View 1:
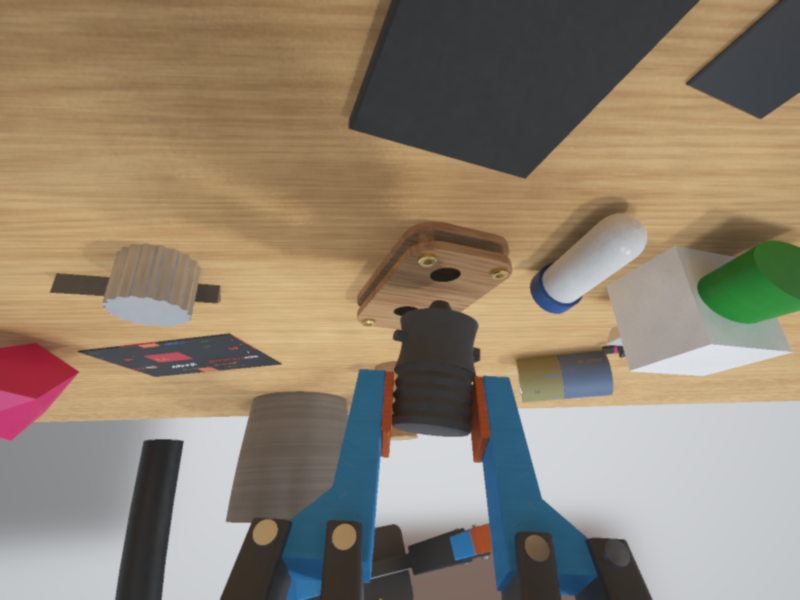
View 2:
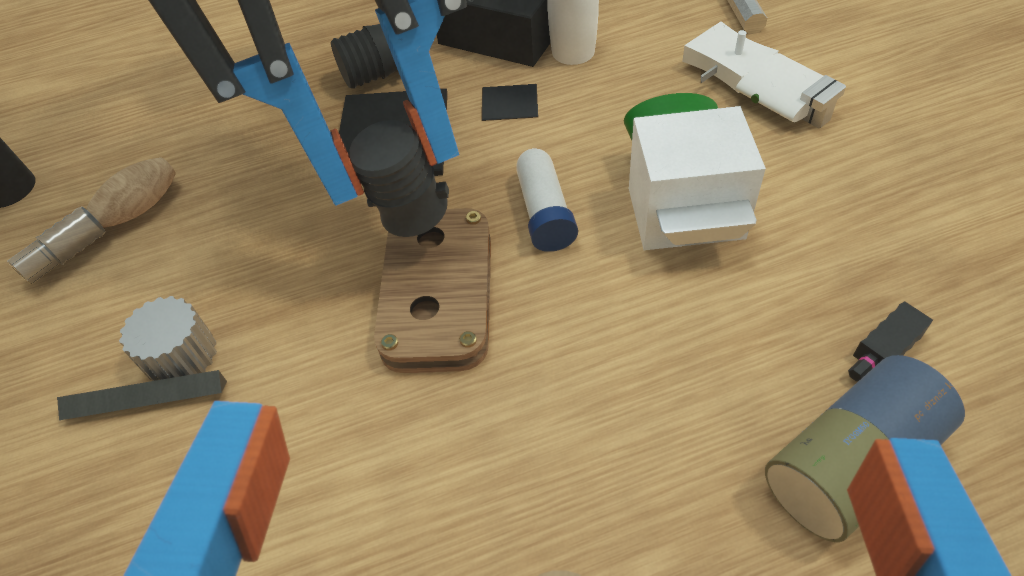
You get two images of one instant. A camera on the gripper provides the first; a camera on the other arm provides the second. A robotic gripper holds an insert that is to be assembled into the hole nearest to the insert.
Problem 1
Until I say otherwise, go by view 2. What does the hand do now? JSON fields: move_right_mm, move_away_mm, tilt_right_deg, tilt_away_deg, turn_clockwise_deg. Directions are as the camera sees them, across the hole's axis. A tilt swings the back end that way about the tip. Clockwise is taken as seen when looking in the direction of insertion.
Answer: {"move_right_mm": 2.3, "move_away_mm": 0.4, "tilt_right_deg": 9, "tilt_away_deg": 1, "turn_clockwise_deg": 0}
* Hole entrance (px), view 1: [445, 275]
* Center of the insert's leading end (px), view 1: [440, 303]
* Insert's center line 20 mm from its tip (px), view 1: [435, 367]
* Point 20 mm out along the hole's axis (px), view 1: [450, 334]
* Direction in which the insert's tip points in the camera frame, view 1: [0.11, -0.90, 0.42]
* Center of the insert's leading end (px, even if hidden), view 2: [420, 221]
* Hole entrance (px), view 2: [430, 237]
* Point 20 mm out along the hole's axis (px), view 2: [421, 198]
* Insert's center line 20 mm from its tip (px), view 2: [400, 182]
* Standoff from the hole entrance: 10 mm
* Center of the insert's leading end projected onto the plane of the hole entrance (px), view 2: [424, 239]
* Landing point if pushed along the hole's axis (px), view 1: [438, 275]
